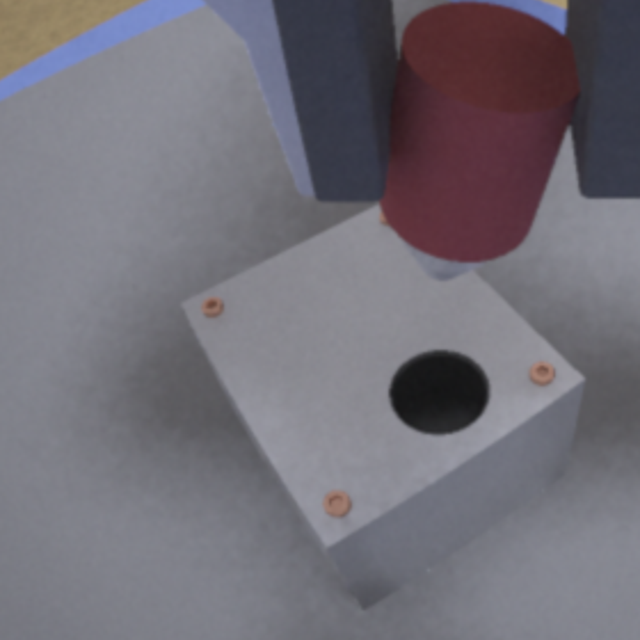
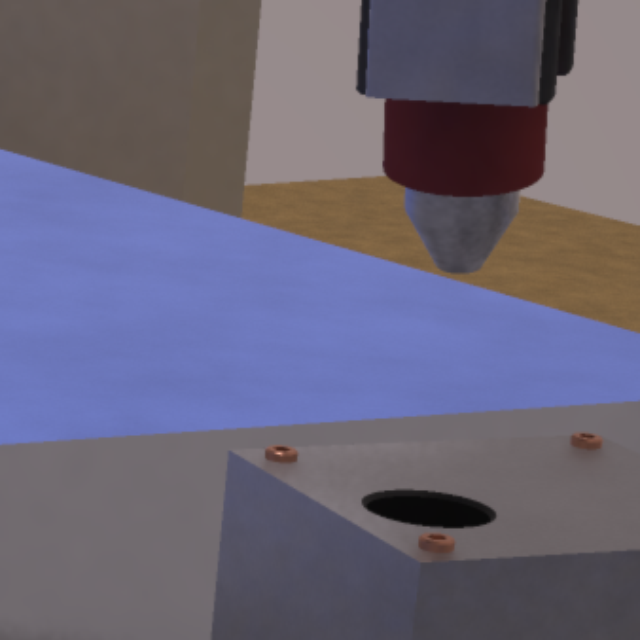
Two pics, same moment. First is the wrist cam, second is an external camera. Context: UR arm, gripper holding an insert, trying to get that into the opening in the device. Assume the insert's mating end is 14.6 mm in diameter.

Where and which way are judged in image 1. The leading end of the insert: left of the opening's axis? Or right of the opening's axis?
right
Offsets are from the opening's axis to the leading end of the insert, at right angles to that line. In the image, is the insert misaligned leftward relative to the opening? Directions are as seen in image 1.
No
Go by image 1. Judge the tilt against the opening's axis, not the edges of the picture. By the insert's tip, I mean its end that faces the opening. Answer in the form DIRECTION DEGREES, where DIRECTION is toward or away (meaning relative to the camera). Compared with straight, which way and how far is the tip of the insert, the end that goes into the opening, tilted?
away 4
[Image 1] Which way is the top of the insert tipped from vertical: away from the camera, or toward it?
toward
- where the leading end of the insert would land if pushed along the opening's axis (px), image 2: (430, 512)
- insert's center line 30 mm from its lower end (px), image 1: (482, 102)
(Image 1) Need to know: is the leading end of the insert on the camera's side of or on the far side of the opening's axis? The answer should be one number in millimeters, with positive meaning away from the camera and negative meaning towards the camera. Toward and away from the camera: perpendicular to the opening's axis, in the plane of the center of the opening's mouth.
0.3
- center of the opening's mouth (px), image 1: (439, 391)
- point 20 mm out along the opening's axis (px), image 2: (445, 364)
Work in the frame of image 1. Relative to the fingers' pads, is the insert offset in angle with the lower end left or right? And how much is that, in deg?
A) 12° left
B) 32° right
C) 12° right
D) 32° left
A
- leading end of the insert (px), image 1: (441, 264)
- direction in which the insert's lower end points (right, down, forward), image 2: [0.04, 0.89, 0.45]
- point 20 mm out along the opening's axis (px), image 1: (433, 324)
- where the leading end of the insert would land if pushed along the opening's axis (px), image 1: (450, 388)
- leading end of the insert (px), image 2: (458, 265)
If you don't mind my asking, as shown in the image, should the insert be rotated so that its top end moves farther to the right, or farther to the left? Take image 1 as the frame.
Its top end should move 11° farther to the left.
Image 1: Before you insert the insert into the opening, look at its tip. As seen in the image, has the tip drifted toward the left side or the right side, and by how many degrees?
The left side, 11 degrees
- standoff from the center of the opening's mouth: 33.8 mm
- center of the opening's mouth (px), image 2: (428, 508)
